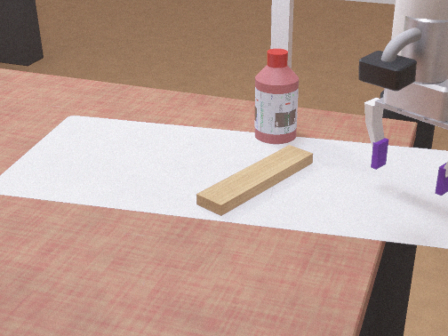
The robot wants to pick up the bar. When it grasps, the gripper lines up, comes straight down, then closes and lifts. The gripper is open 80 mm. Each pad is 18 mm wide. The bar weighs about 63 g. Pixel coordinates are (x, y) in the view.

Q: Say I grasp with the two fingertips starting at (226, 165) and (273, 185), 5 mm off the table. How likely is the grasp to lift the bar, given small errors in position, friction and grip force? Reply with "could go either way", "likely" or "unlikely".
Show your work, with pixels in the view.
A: Way in: clear.
The fingers overlap it by 10 mm from their tips.
Width at the pads: 39 mm
Once gripped, the pads press on it head-on.
Weight: about 63 g
Center of mass: (257, 177), 0 mm horizontally from the middle of where it's gripped
The pads can hold that.
Answer: likely
